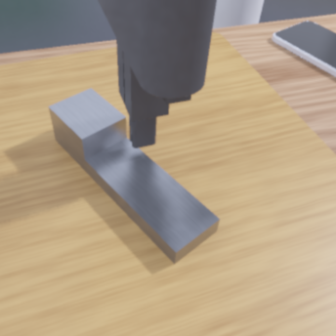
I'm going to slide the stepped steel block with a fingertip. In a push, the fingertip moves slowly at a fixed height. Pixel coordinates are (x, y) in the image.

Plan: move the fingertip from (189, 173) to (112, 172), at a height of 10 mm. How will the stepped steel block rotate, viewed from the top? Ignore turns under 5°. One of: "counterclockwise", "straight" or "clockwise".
clockwise
